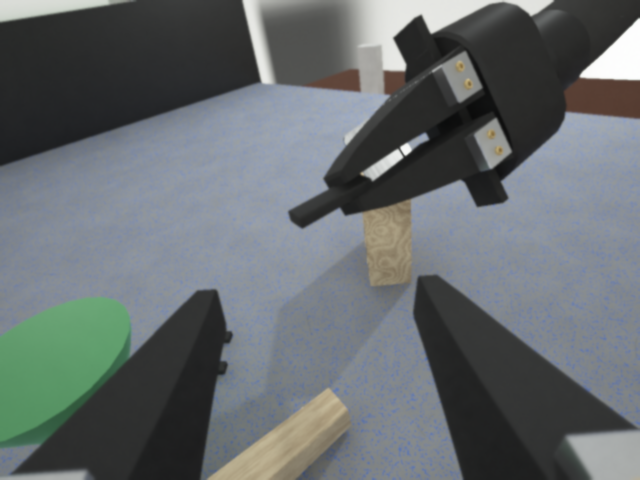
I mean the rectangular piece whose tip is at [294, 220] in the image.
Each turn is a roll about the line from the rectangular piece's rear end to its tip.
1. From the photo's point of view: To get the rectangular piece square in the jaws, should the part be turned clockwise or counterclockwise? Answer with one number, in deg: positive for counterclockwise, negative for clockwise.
29

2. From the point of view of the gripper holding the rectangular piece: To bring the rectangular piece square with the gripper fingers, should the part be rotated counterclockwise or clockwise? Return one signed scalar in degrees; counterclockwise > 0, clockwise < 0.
-29

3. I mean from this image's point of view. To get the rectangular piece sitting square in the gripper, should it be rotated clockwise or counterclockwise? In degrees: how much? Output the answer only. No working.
Counterclockwise, 29°

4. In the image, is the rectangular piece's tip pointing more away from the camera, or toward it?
Toward

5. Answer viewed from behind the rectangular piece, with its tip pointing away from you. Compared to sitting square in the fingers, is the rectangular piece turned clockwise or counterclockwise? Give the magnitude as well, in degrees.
Counterclockwise, 29°
